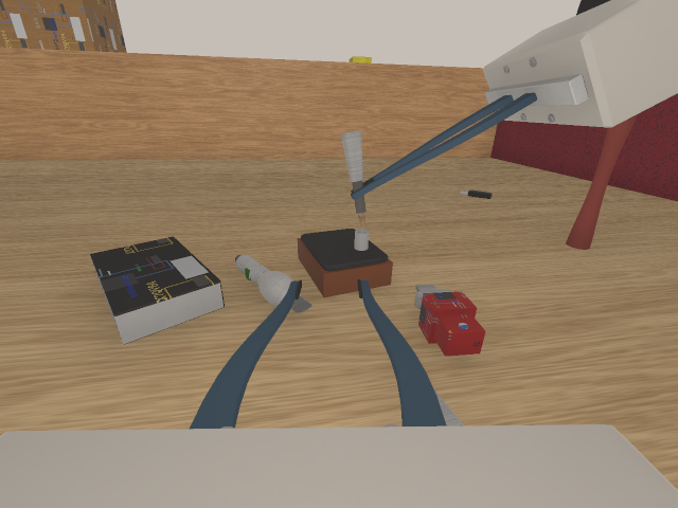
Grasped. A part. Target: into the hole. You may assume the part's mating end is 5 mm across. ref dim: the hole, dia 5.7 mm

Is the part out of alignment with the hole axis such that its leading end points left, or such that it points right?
right
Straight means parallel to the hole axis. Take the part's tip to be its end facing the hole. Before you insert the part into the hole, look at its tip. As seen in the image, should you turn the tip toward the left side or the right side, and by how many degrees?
The left side, 9.8 degrees
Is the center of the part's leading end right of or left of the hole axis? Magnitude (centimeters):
right, 0.08 cm
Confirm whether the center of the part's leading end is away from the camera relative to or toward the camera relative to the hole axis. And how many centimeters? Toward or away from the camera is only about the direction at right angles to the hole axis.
Unclear from this view: probably between 1.20 cm toward and 0.20 cm toward. I'd look again from closer, or from another side.
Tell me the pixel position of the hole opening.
(361, 231)
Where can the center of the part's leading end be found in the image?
(363, 228)
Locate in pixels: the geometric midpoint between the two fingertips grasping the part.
(352, 195)
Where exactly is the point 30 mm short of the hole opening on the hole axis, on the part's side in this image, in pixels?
(363, 192)
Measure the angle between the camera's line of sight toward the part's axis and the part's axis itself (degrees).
72.4 degrees
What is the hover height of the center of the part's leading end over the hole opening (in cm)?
0.42 cm
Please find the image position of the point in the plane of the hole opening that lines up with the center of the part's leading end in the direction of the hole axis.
(362, 233)
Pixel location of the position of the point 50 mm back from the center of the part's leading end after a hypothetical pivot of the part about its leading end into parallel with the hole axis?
(366, 157)
